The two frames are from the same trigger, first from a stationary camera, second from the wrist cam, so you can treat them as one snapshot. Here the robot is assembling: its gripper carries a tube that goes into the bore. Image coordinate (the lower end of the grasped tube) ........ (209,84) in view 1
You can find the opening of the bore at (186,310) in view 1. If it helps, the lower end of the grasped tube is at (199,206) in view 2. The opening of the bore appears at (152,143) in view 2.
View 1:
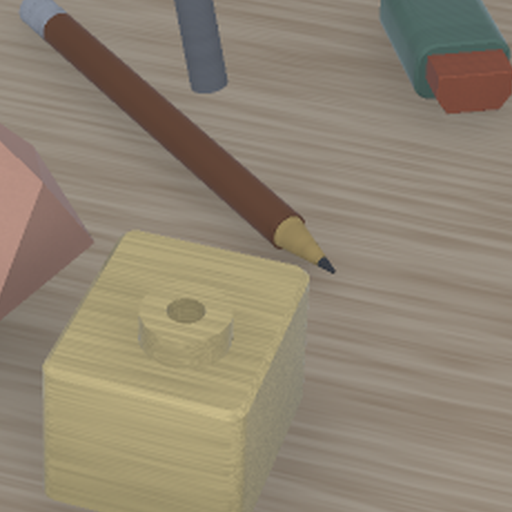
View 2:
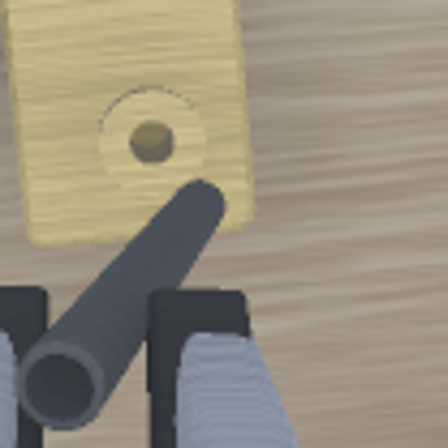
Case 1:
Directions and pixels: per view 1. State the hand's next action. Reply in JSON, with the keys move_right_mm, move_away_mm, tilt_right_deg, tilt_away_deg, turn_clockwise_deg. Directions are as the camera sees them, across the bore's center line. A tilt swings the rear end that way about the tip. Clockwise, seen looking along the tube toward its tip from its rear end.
{"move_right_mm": -3.1, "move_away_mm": 2.8, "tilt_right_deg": 11, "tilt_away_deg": -5, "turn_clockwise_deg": 0}
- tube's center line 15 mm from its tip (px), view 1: (195,11)
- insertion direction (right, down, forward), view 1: [-0.03, 0.88, 0.47]
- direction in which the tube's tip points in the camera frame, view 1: [0.16, 0.91, 0.39]
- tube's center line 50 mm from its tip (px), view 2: (126,300)
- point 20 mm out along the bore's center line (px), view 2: (157,159)
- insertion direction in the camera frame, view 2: [0.02, -0.27, 0.96]
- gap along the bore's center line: 54 mm
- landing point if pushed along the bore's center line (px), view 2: (175,151)
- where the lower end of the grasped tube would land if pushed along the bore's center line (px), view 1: (201,320)
